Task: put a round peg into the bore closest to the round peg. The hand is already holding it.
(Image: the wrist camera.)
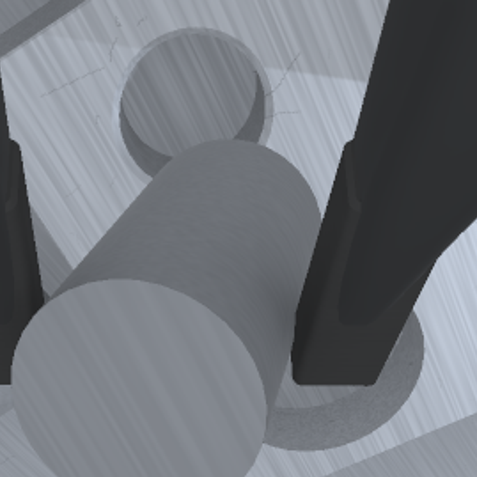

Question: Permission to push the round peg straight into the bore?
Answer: Not yet. Swing the round peg's tail end 14 deg right and 7 deg away from the camera, pivoting on its tip. Move the round peg 0.25 cm left and 0.22 cm toward the camera. Then guide it straight in.
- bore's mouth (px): (192, 117)
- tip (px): (228, 237)
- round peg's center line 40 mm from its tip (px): (155, 369)
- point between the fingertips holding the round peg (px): (169, 357)
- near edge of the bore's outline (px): (179, 37)
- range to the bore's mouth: 17.4 cm
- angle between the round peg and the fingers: 60 deg
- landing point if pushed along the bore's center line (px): (208, 127)
